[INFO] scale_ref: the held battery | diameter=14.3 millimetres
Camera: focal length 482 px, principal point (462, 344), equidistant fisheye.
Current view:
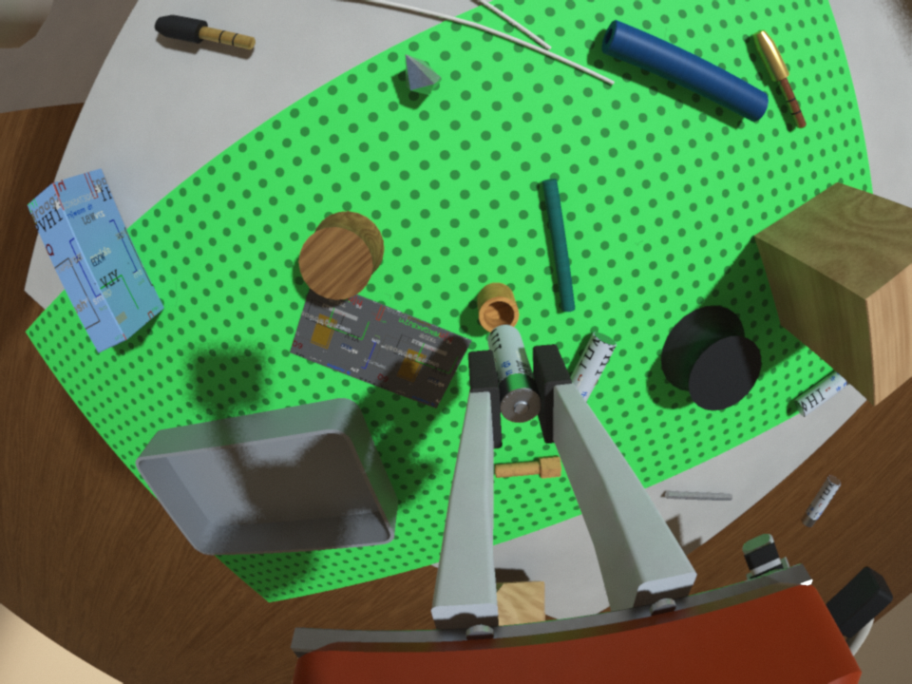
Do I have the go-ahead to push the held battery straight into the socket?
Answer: Yes. It's lined up and straight, so push it straight in.
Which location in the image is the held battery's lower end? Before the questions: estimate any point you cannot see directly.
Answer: (504, 339)
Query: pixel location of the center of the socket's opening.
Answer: (499, 315)
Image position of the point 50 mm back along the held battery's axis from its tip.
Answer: (521, 406)
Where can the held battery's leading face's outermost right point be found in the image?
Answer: (520, 336)
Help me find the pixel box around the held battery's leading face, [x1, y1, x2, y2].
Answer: [487, 324, 520, 354]
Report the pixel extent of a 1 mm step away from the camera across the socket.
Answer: 1.9
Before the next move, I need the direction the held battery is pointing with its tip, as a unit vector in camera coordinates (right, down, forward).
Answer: [-0.04, -0.46, 0.89]
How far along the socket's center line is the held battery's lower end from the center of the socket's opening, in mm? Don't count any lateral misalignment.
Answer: 26 mm
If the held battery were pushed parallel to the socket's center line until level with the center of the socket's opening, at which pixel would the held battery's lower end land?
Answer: (499, 315)
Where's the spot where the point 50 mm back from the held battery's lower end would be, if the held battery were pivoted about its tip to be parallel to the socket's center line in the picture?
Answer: (518, 406)
